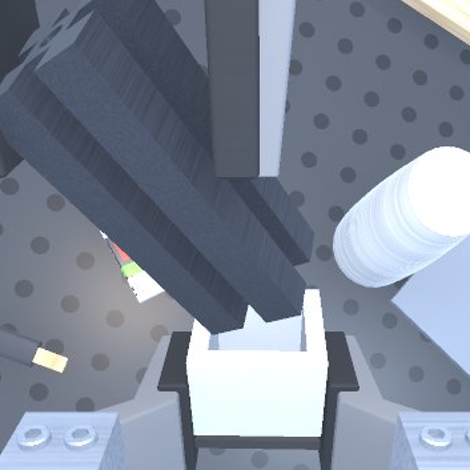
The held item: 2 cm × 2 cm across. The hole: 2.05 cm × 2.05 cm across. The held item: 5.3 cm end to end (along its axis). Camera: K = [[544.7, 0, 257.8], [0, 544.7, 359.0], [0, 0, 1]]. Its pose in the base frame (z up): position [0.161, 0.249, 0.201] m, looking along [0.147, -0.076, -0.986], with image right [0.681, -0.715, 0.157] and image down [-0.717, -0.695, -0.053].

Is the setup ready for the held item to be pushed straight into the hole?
No. Swing the held item's tail end 31.8 degrees right and 14.0 degrees farther from the camera, pivoting on its tip. Turn it 14.6 degrees counterclockwise, as seen from its tail end. Move the held item 1.1 mm left and 6.0 mm farther from the camera. Then slide it straight in.

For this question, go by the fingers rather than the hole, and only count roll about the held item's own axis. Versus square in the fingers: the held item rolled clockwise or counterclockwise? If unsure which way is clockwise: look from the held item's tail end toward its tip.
Clockwise

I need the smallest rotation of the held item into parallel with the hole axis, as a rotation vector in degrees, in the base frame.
[10, 21, -26]

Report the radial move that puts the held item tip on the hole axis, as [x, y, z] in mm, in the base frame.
[2.7, 3.0, -4.6]

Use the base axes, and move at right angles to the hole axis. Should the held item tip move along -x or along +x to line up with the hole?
+x

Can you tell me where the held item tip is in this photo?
(263, 284)

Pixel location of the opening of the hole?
(258, 322)

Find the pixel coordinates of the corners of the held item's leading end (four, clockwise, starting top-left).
(232, 259), (314, 233), (301, 315), (212, 335)

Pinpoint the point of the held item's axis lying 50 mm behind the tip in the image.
(69, 58)

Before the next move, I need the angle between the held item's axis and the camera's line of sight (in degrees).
53.1 degrees

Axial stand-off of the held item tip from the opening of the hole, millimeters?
13.2 mm

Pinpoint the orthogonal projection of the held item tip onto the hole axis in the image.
(258, 269)

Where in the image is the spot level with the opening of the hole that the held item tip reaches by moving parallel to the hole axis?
(263, 338)
